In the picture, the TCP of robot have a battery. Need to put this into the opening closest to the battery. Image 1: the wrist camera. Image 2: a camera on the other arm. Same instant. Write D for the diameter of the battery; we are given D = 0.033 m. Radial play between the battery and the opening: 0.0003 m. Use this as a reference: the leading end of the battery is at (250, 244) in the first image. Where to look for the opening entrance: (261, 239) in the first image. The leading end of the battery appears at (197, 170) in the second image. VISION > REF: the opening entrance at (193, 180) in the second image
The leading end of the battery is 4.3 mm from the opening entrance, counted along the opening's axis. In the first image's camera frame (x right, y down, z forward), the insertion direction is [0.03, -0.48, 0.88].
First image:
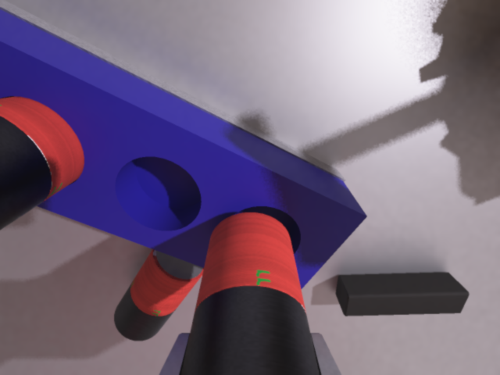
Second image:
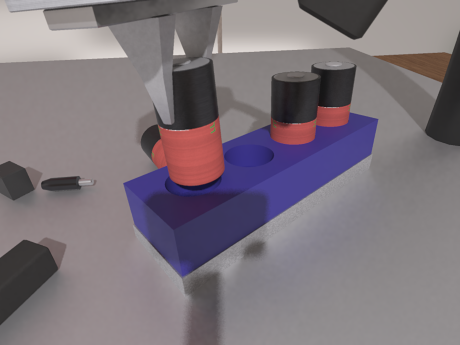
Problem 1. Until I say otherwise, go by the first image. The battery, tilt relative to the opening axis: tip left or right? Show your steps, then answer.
Tip at (250, 244)
30 mm back along its center line: (250, 313)
If it were straight, that would be at (246, 312)
The difference has a component of 3.3 px right
At about 3.3 px/mm, that's 3.3 / 3.3 = 1.0 mm
Its rear end leans asin(1.0 / 30) = 2° that way, so its tip points left
Final answer: Left
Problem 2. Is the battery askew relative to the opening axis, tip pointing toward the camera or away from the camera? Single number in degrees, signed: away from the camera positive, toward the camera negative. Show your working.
If it were straight, the battery would be seen about 41° from end-on
It's seen about 43° from end-on
Its rear end leans 43 - 41 = 2° away from the camera, so its tip points toward the camera
Final answer: -2
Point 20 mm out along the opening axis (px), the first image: (261, 276)
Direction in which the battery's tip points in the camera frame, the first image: [0.00, -0.50, 0.87]
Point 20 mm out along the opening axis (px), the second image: (189, 149)
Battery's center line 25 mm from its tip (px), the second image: (190, 131)
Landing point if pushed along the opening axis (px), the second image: (197, 176)
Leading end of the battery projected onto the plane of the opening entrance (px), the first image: (250, 237)
